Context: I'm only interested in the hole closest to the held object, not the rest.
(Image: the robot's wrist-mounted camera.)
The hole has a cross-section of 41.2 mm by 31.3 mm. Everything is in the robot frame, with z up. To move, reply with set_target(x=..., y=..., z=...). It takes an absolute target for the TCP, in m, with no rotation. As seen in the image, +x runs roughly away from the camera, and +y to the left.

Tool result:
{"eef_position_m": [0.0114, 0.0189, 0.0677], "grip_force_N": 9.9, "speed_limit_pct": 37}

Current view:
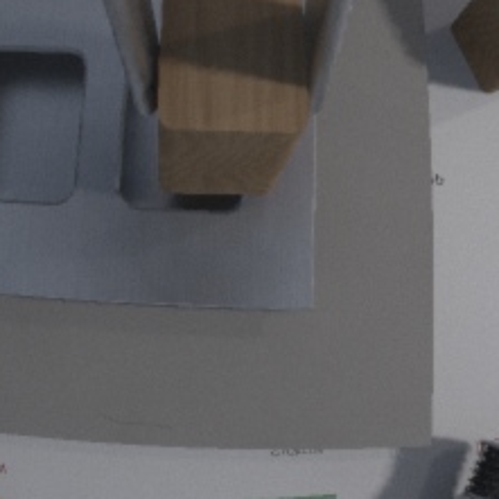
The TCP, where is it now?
[0.0114, 0.0189, 0.0677]
